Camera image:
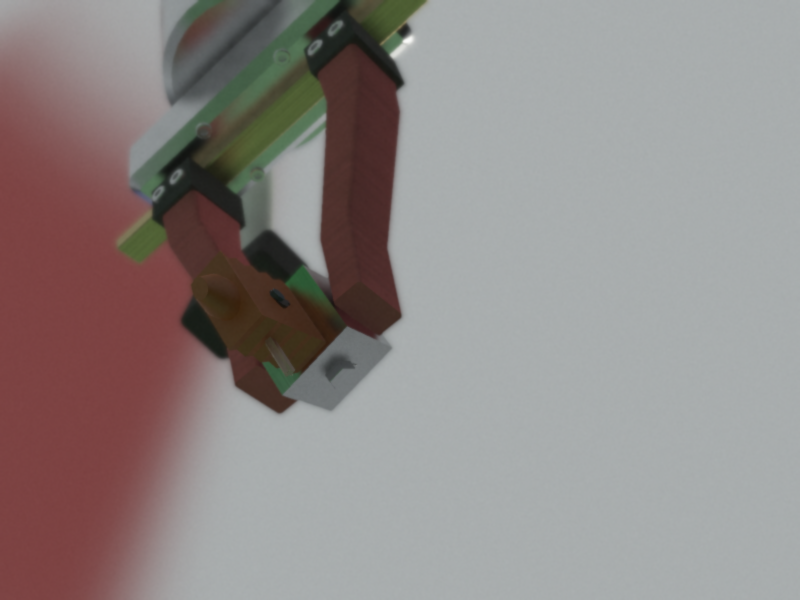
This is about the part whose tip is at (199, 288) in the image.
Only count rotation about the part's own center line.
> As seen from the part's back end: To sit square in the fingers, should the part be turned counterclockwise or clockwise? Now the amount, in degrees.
Counterclockwise, 8.9 degrees

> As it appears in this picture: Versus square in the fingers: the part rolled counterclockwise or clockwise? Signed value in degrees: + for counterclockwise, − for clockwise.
8.9
